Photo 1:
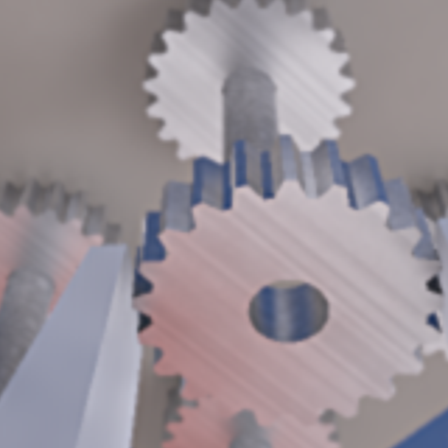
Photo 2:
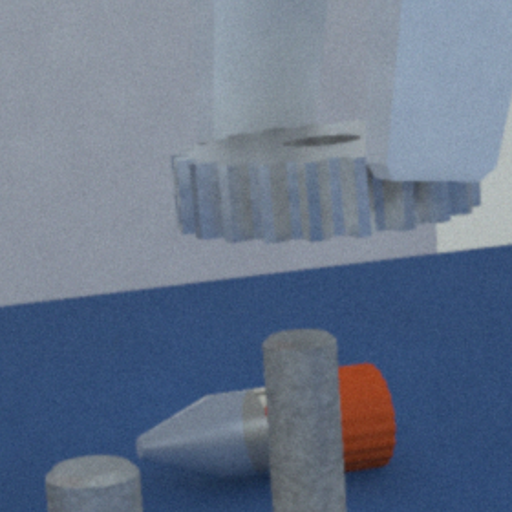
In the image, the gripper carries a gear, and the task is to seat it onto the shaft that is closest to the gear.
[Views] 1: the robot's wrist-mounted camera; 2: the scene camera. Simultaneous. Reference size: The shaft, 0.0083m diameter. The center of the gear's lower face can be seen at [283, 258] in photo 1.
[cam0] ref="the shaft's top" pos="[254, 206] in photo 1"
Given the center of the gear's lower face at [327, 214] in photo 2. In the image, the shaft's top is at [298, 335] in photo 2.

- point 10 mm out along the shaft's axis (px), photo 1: [256, 258]
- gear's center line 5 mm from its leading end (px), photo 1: [286, 290]
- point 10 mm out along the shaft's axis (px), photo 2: [293, 247]
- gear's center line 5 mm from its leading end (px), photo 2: [324, 169]
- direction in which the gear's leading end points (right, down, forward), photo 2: [0.11, 0.97, 0.21]
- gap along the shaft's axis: 13.7 mm
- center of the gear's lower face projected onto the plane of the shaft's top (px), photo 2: [334, 335]
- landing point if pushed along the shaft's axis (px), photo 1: [277, 186]
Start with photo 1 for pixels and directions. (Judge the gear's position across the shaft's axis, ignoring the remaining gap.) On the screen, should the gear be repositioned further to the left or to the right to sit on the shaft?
It should be repositioned further to the left.
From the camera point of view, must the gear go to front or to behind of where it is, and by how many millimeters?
To behind, 2.8 mm
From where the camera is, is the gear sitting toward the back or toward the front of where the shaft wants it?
front
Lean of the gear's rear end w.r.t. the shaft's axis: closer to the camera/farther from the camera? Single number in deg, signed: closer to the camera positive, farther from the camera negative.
-2
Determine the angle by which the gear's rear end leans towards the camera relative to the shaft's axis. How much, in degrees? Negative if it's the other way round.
-2
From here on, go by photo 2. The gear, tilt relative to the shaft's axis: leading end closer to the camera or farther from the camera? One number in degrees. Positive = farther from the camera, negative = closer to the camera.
1
